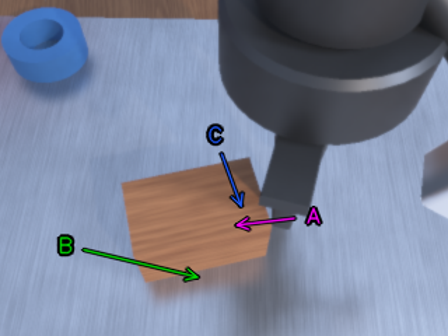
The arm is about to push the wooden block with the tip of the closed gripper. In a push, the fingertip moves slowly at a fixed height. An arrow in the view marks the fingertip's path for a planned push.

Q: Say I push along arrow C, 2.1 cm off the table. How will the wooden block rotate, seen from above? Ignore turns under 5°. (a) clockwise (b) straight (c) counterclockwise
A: a
